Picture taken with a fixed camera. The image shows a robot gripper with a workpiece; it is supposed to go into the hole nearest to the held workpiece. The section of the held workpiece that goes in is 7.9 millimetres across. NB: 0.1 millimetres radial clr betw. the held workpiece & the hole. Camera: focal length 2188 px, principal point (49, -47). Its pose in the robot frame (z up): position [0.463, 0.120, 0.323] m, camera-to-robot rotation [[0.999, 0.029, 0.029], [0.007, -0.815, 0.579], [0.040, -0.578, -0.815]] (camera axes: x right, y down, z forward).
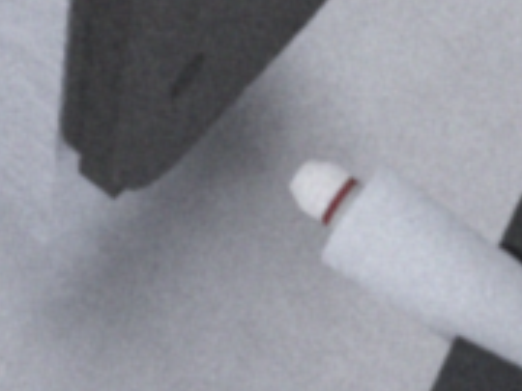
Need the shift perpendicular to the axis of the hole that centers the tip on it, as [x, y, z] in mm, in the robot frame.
[1.4, 1.7, 0.4]
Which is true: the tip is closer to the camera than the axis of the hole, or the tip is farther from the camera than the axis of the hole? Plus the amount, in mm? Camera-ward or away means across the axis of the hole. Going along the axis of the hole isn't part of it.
closer, 1 mm
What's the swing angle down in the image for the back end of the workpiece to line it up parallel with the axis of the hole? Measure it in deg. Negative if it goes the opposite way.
0.6
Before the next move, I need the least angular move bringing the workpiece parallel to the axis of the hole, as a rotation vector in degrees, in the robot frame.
[-1, -1, -2]
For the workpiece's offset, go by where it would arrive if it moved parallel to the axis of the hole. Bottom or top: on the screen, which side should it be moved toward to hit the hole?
top
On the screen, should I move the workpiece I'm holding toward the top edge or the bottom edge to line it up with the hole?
top
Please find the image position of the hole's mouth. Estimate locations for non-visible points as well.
(187, 75)
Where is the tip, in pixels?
(300, 173)
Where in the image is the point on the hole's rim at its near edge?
(181, 71)
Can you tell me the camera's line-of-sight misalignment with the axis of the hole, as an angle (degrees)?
74.5°
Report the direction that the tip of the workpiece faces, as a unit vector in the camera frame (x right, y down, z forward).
[-0.78, -0.54, 0.31]
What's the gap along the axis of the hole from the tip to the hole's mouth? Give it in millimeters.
23 mm
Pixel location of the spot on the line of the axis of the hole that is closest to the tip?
(309, 162)
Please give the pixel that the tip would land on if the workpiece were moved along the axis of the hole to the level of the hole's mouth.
(178, 86)
